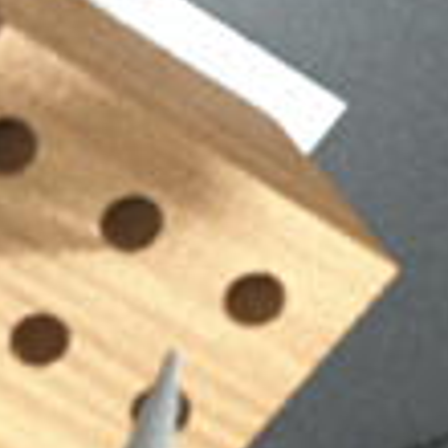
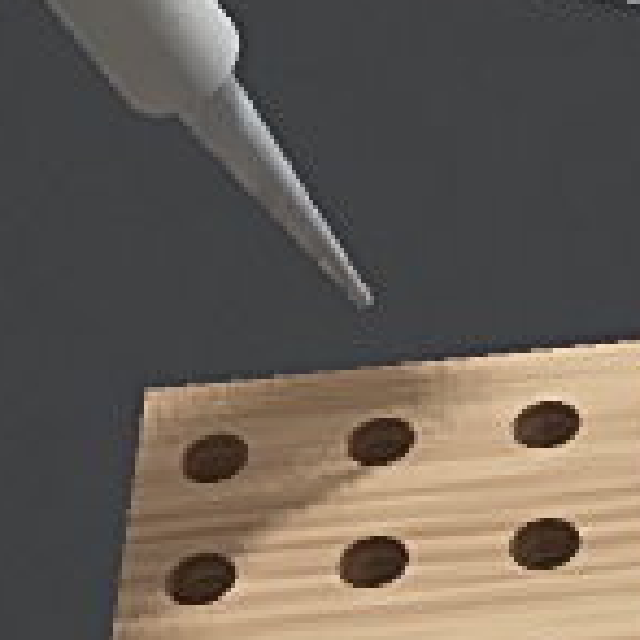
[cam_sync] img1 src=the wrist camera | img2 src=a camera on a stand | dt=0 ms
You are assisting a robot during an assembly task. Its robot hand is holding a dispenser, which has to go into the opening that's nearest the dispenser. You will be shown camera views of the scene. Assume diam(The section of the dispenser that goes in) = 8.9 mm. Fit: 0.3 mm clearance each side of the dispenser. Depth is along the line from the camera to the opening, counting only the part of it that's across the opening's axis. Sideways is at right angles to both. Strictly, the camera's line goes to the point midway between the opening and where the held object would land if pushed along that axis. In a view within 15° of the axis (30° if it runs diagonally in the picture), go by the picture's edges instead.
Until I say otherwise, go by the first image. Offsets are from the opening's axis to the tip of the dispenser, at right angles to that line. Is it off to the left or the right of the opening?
left
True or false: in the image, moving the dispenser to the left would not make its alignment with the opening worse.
False
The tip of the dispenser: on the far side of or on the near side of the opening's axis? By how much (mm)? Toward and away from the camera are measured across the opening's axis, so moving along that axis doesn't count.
5.7 mm to the far side
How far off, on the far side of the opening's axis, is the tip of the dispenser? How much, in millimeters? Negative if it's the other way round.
5.7
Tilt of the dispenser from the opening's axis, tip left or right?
right
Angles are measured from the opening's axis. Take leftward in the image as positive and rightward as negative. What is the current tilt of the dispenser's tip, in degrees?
-16°
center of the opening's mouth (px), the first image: (131, 224)
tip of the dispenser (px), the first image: (173, 355)
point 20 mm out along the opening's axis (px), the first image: (159, 281)
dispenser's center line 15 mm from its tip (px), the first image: (160, 406)
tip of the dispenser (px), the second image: (365, 302)
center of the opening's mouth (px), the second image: (380, 441)
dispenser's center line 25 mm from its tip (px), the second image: (276, 187)
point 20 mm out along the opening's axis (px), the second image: (353, 334)
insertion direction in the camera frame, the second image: [0.07, 0.74, 0.67]
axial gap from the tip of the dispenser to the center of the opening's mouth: 29.9 mm
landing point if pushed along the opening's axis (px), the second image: (405, 465)
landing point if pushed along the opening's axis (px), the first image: (129, 263)
